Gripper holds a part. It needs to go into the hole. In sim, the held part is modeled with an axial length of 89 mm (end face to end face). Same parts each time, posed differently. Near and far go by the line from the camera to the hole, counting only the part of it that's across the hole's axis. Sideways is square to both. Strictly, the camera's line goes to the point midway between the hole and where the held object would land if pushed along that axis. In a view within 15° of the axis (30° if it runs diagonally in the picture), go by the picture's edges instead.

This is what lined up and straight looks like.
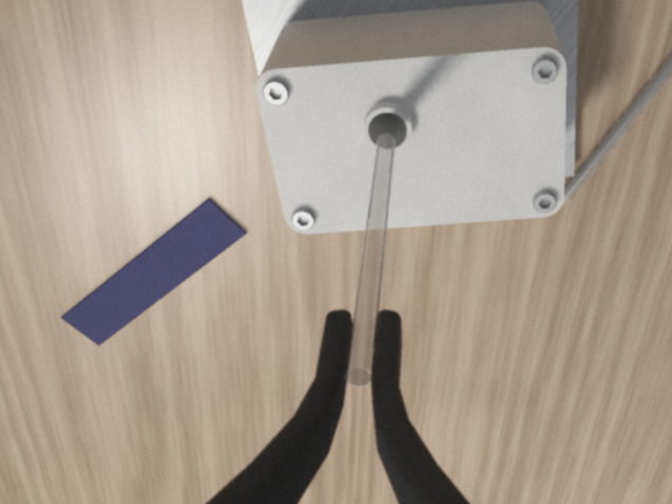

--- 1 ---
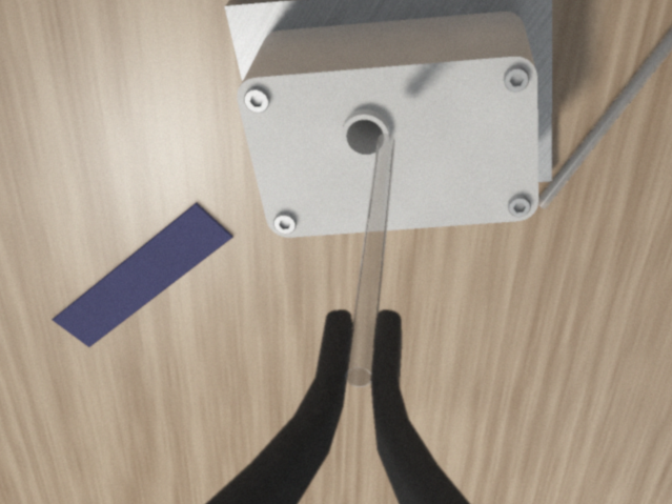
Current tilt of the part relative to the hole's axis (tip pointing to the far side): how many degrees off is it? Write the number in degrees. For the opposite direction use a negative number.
0

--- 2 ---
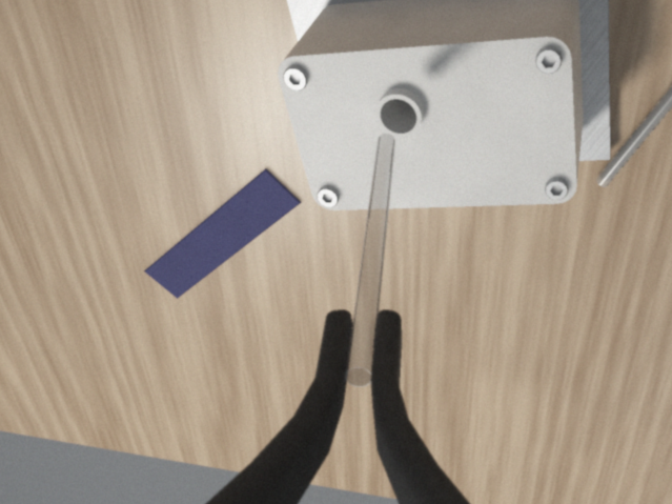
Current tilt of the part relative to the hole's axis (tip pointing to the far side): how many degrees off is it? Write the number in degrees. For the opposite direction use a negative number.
8

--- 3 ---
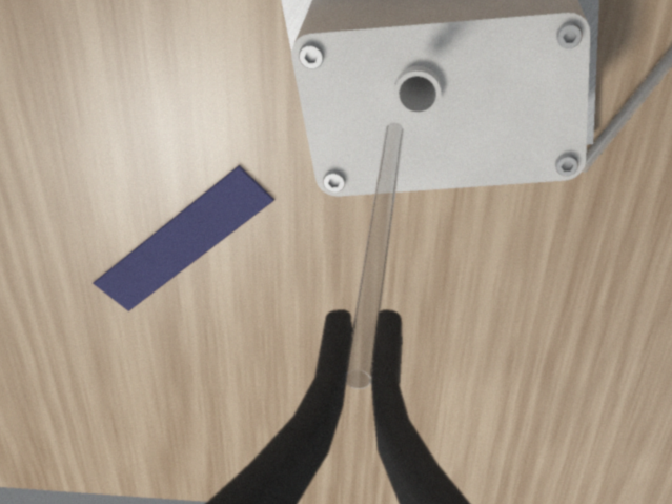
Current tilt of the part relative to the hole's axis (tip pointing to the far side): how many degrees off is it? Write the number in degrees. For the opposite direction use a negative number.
-2

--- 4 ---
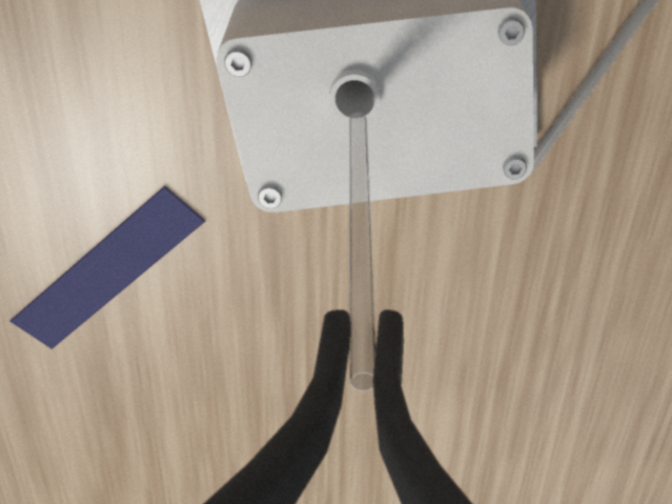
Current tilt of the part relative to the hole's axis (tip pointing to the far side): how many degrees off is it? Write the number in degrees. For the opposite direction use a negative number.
-5

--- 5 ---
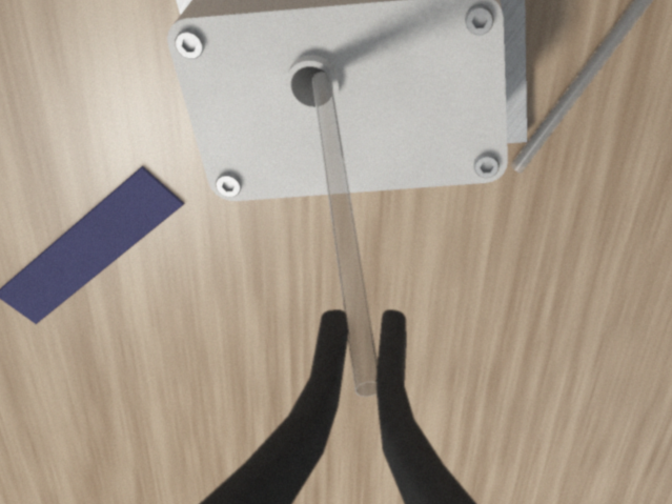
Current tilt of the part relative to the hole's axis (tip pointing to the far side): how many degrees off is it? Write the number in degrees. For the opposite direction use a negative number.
-8

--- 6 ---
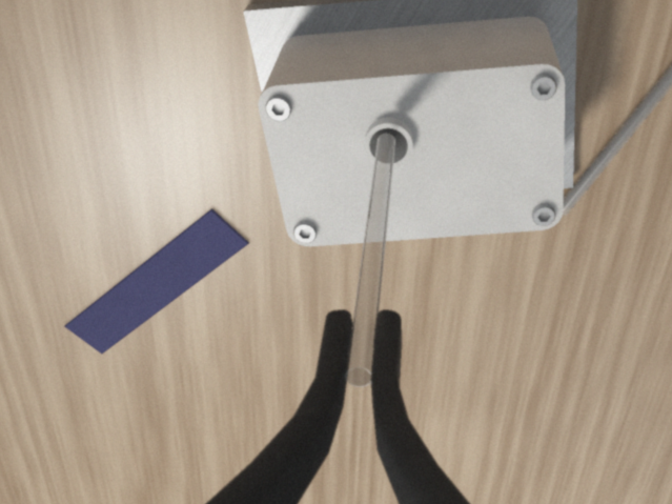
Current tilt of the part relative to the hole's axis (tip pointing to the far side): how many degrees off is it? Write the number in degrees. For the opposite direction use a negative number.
0

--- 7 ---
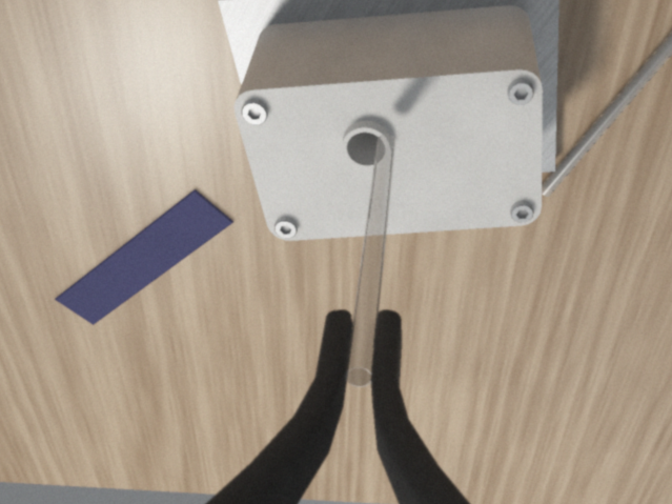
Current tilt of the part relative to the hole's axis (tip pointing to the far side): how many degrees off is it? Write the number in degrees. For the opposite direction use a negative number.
6
